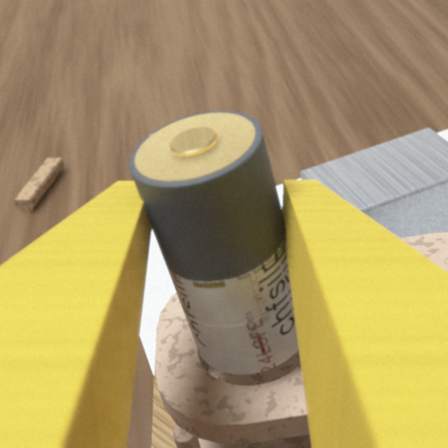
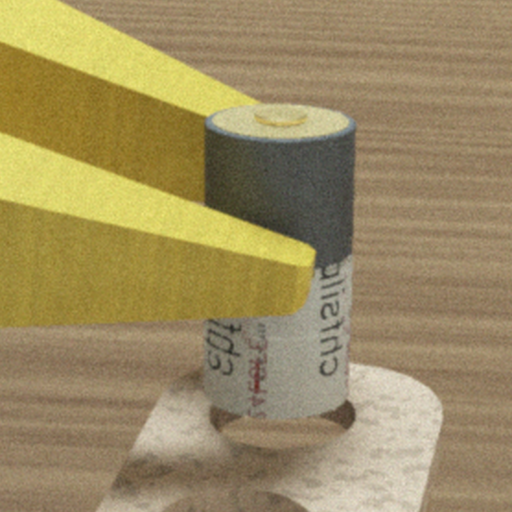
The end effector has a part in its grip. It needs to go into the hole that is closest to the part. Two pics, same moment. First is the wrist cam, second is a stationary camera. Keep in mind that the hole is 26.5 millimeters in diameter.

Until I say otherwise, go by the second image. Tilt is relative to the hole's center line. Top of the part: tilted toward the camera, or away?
Away
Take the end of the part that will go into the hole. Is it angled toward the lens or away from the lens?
Toward the lens
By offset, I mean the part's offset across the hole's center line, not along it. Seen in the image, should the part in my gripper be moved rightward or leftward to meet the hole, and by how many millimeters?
Rightward, 1 mm
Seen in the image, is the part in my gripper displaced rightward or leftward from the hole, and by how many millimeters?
Leftward, 1 mm
